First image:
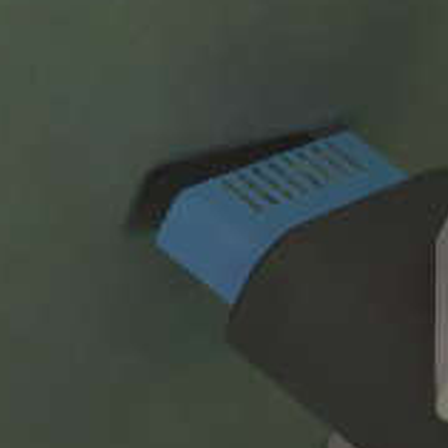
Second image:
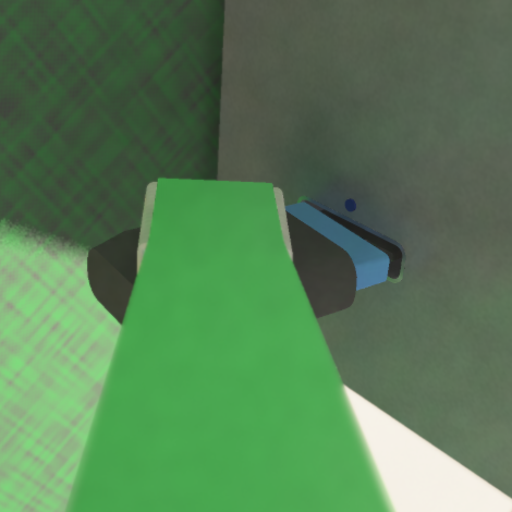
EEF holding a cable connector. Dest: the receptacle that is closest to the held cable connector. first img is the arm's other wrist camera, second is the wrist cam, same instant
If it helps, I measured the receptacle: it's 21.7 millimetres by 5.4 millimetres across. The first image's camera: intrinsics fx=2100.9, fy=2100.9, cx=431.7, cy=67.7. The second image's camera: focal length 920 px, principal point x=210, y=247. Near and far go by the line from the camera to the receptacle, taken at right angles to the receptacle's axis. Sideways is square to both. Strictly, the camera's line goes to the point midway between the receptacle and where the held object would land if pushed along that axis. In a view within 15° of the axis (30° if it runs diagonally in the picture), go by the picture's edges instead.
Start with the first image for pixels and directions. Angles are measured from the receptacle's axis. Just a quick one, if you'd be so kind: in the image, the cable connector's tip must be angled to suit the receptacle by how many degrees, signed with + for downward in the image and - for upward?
-3°

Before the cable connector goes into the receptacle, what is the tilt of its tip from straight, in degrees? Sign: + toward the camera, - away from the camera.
+5°
